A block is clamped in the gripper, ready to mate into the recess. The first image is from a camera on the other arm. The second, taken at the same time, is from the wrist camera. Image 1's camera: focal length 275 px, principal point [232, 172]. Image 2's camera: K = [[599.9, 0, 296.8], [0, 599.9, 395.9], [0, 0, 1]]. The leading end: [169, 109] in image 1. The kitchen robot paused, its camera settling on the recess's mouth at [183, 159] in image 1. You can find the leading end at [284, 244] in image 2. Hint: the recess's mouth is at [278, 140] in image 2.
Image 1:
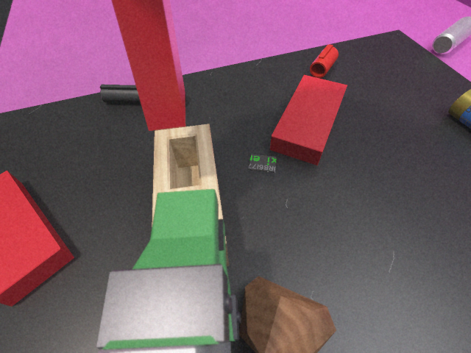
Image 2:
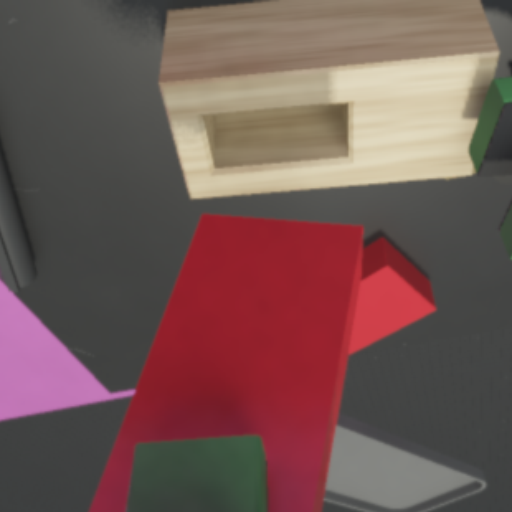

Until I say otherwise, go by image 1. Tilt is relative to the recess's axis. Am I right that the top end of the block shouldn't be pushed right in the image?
Yes
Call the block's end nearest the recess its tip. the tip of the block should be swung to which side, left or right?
right
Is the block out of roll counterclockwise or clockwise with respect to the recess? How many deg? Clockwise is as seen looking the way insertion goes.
0°
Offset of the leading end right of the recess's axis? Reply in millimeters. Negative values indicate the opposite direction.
-0.1
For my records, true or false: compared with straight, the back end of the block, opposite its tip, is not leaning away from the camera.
False
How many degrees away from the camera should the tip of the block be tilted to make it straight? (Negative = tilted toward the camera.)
12°
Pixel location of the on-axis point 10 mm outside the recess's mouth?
[180, 148]
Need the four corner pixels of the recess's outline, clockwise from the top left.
[168, 137], [194, 134], [199, 183], [169, 187]
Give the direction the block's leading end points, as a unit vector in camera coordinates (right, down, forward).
[0.05, 0.75, 0.66]
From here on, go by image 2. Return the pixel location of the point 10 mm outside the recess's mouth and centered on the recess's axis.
[279, 163]
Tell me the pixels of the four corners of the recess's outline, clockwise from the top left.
[202, 118], [348, 105], [348, 160], [214, 171]
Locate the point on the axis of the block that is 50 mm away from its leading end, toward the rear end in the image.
[238, 415]
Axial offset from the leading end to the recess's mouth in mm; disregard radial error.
40.9 mm
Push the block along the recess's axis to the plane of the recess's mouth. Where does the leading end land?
[279, 140]
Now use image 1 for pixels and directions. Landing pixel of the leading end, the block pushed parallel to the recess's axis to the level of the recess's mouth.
[183, 159]
